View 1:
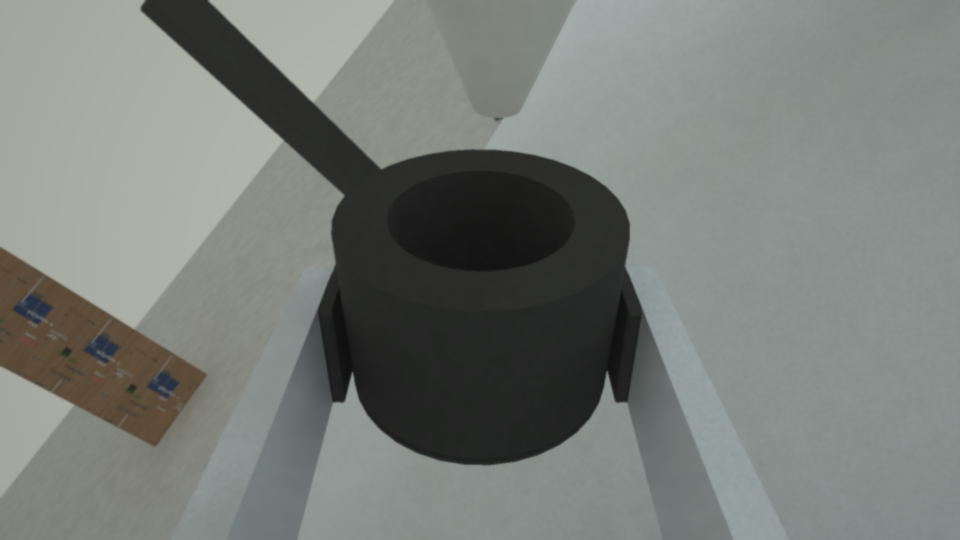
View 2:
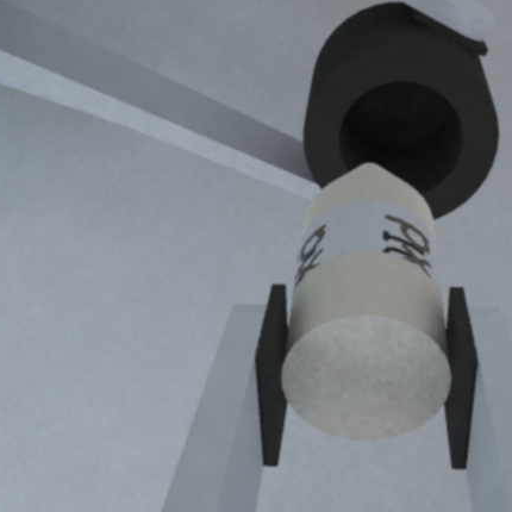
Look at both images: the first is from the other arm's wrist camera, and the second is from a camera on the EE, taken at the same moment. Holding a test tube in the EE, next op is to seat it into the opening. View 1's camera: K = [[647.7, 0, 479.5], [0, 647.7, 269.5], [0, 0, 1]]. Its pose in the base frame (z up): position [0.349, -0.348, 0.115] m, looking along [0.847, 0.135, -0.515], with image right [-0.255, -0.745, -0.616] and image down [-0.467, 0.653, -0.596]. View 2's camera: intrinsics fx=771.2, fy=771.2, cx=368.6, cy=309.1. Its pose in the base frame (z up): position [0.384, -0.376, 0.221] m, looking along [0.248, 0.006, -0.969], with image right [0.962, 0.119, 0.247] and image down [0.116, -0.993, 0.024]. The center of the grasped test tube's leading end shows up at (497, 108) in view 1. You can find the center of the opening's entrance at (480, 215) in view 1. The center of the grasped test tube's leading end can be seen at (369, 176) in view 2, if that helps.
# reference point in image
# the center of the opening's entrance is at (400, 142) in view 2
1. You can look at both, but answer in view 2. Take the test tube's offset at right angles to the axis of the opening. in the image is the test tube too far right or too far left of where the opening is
too far left

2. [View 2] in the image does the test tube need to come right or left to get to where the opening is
right

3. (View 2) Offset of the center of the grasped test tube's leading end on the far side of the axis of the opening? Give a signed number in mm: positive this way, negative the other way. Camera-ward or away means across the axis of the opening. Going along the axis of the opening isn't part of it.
-1.7

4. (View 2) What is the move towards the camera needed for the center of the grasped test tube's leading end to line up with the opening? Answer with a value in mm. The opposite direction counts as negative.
-1.7

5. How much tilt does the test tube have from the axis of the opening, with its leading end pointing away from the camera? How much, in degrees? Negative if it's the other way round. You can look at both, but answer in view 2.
0
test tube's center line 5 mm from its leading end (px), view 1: (498, 61)
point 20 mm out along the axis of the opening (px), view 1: (482, 62)
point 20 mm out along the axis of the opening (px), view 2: (403, 191)
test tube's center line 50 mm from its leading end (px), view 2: (366, 364)
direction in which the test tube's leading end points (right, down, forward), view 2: [0.01, -0.61, 0.79]
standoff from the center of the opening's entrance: 17.1 mm
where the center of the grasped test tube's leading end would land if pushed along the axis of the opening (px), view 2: (370, 134)
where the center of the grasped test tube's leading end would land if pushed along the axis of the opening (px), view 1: (494, 241)

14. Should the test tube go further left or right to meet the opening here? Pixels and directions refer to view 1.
left
